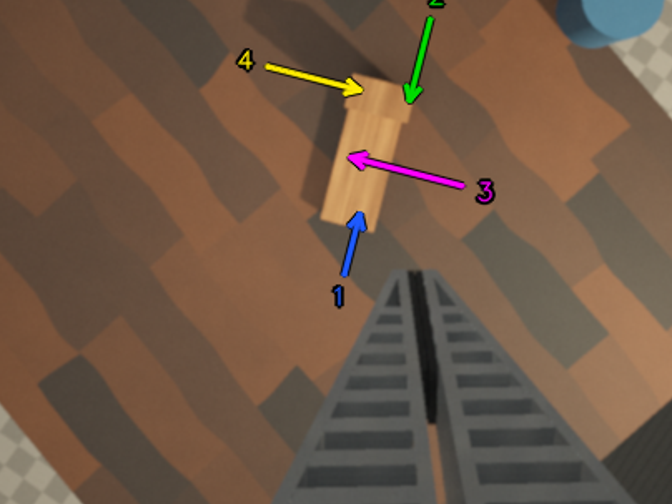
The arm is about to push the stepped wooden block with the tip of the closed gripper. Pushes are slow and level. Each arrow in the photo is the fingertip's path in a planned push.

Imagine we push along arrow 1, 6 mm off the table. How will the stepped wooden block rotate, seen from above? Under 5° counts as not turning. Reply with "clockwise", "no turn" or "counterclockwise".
no turn
